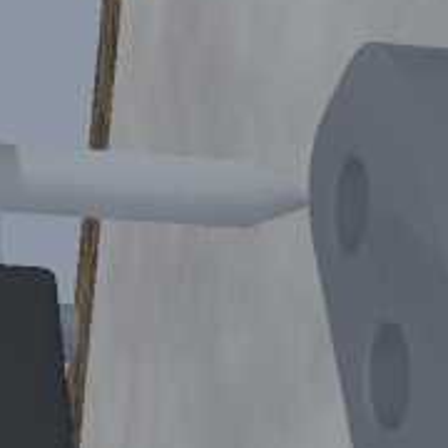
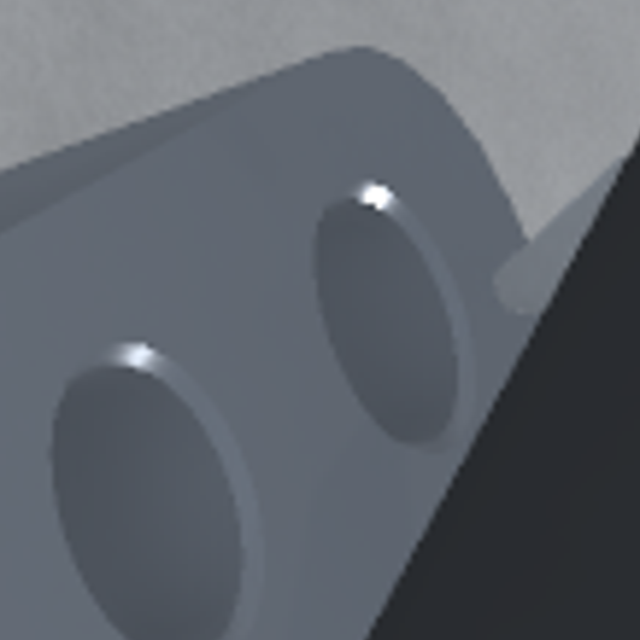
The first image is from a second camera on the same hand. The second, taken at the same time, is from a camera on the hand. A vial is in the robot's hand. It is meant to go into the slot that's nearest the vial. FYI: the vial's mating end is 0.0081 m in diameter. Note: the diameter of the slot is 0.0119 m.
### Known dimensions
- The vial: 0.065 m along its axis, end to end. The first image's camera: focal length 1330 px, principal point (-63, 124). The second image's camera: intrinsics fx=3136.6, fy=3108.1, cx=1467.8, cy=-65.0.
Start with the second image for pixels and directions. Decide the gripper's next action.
It's lined up and straight, so guide it straight in.
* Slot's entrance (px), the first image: (348, 205)
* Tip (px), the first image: (306, 199)
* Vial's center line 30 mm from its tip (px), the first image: (58, 181)
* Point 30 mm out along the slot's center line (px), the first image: (101, 187)
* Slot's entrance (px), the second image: (397, 317)
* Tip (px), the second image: (506, 291)
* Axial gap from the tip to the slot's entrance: 5.2 mm
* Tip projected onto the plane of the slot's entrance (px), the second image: (403, 327)
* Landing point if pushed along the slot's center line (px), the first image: (349, 202)
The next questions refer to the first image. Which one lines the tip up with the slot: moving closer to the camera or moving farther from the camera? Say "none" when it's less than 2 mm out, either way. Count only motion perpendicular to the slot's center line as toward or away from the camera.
none
